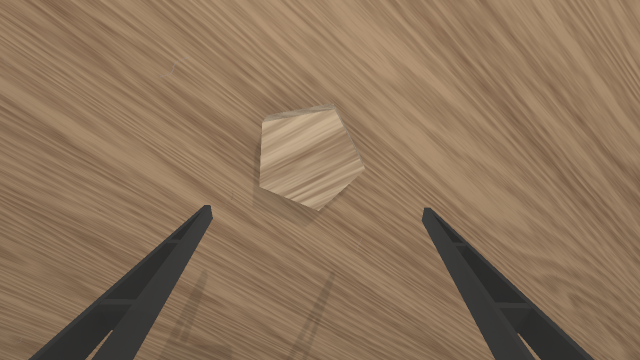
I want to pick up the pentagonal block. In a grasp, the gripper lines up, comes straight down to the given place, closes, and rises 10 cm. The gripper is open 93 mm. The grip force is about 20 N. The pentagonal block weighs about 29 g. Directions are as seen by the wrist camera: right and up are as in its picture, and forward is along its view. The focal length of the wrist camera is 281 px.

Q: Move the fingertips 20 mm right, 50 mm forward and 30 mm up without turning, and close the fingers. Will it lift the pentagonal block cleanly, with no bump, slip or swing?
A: No.
